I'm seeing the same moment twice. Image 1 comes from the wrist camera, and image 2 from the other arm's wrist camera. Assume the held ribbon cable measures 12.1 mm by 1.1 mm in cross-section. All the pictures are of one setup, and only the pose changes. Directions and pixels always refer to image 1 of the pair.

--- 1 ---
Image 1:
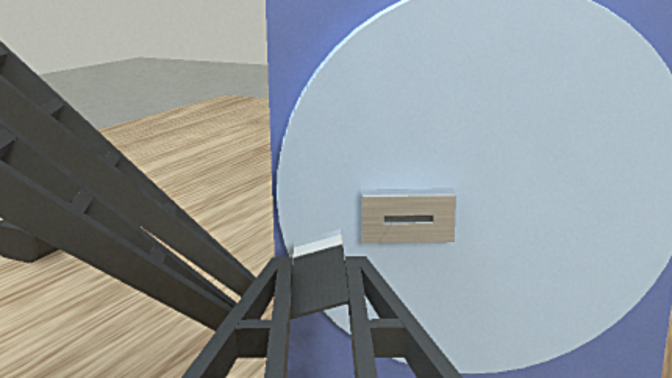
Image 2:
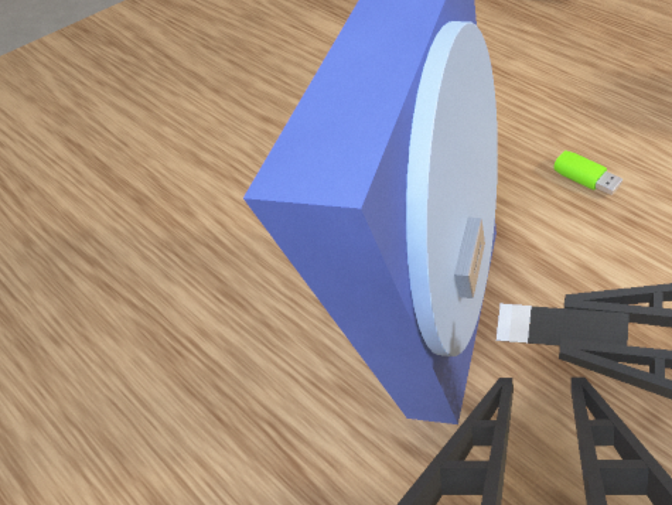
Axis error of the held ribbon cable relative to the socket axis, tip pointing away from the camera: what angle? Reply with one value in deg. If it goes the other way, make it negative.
3
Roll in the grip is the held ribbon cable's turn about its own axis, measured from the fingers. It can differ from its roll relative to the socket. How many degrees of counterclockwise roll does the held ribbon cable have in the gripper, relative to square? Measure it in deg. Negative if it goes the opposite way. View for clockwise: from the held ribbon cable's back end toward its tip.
16

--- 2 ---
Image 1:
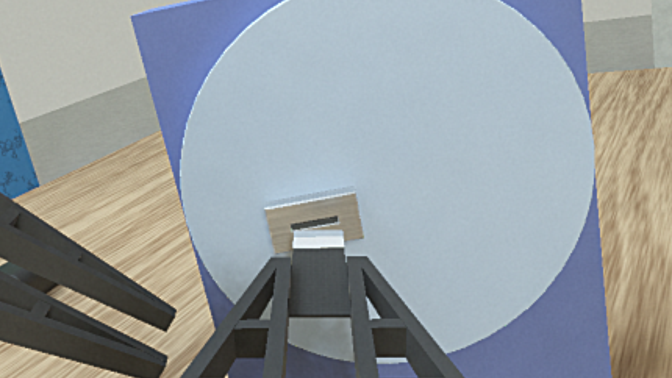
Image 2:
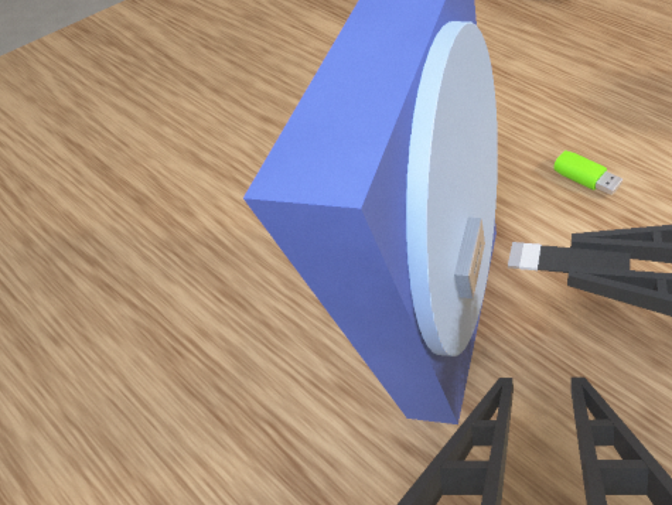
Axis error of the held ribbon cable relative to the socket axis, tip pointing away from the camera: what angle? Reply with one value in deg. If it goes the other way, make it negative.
0
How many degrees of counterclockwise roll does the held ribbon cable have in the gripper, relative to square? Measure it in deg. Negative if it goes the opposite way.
0
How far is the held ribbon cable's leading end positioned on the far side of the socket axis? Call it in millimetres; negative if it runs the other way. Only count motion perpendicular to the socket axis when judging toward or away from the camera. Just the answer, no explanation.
-2.3

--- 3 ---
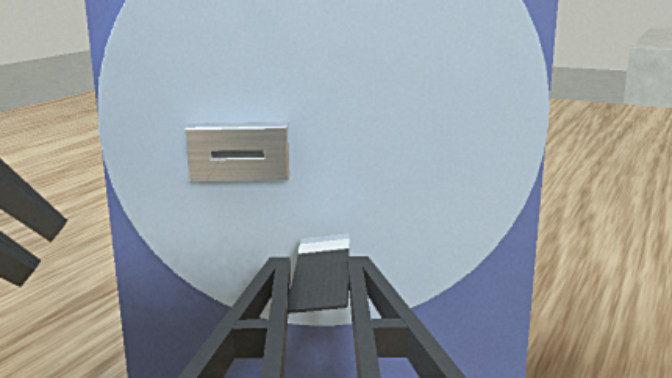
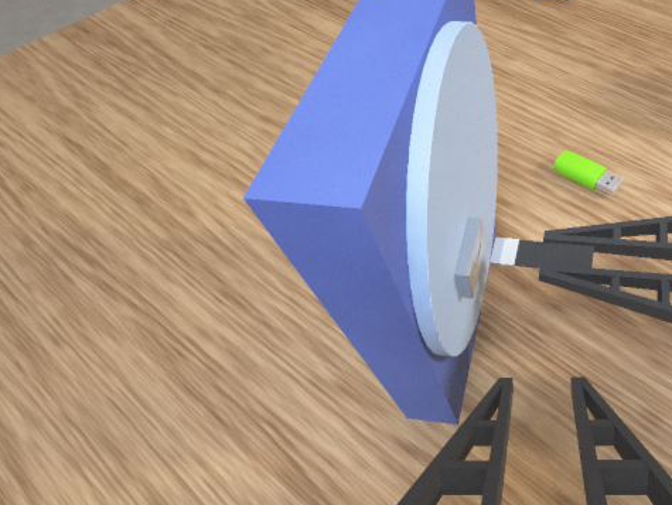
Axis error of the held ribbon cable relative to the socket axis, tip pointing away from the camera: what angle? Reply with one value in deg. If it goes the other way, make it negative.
4
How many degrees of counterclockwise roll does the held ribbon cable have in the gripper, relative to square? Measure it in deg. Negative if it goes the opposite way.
7
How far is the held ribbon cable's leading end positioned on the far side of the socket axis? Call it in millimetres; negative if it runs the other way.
18.5

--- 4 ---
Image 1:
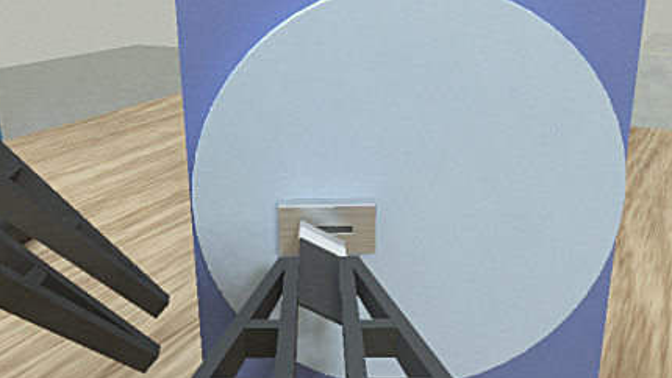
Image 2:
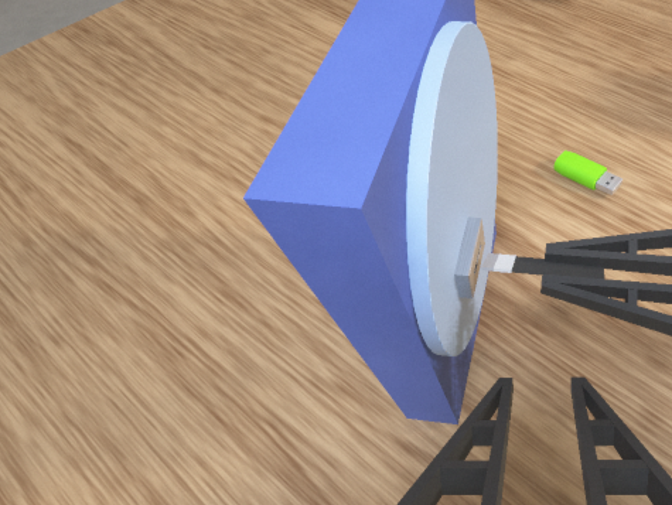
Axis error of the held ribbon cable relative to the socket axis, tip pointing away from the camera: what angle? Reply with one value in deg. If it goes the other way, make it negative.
0
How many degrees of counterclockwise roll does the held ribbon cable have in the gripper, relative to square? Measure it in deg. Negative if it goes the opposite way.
-29
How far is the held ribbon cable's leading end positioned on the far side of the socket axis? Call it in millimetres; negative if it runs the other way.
-0.6

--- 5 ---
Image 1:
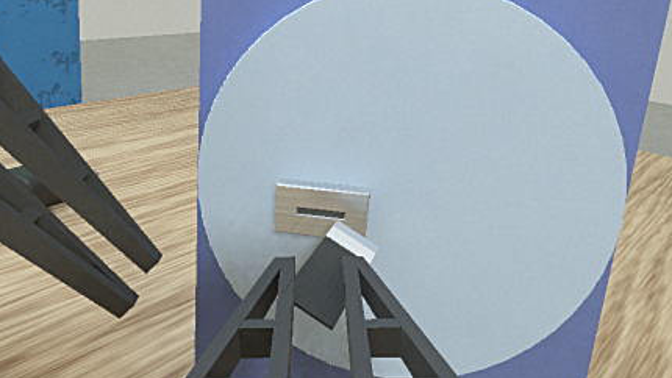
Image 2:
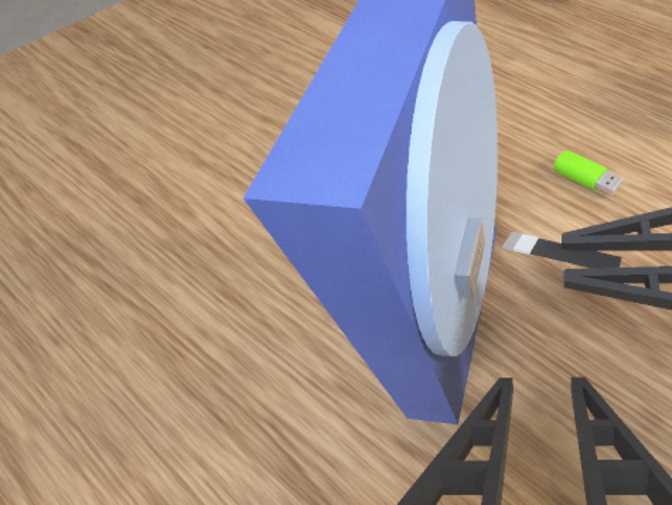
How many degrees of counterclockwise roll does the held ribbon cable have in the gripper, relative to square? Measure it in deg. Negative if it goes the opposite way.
-30
